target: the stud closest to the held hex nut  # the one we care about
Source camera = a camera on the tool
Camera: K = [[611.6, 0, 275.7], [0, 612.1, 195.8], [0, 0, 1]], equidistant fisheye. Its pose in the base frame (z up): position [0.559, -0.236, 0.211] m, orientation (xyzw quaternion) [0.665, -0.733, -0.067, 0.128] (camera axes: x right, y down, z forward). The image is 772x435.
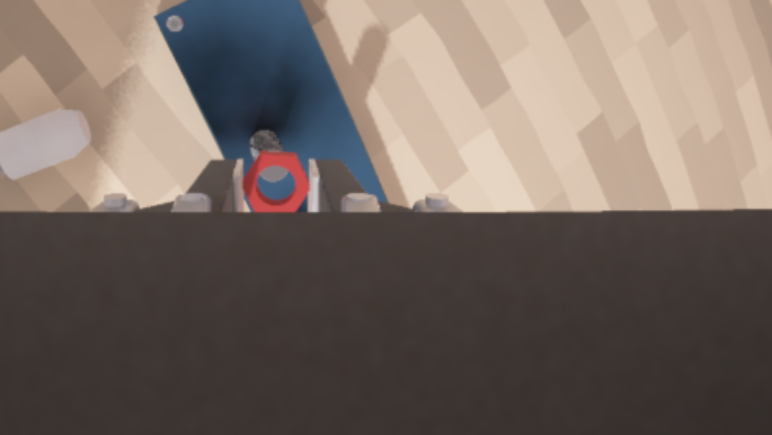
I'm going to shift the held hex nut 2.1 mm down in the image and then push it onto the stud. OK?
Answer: No. That move goes the wrong way. Tilt the held hex nut's back end 8 degrees right and 5 degrees down in the image, pivoting on its leading end. Move the held hex nut 2.1 mm up in the image. Then slide it straight on.
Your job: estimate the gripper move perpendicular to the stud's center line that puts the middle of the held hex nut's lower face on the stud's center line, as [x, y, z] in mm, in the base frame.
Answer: [2.1, -0.1, 0.0]
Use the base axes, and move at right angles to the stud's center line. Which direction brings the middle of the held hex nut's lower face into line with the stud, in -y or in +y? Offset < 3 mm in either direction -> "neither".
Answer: neither
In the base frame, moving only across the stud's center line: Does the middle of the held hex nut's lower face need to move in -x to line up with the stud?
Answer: no
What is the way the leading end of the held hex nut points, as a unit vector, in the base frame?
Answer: [-0.10, -0.13, -0.99]
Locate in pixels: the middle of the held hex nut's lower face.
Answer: (276, 180)
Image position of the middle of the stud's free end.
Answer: (273, 165)
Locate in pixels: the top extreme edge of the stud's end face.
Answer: (273, 149)
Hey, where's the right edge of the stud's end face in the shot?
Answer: (289, 165)
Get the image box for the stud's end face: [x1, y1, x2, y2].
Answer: [256, 149, 289, 181]
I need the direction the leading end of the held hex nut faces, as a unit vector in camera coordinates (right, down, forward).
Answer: [0.04, -0.18, 0.98]
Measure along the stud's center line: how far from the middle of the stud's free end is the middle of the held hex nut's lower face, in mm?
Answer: Can't tell exactly from nearly end-on: about 3 to 22 mm. A look from the side would settle it.
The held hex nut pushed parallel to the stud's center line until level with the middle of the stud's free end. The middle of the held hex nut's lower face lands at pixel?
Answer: (273, 172)
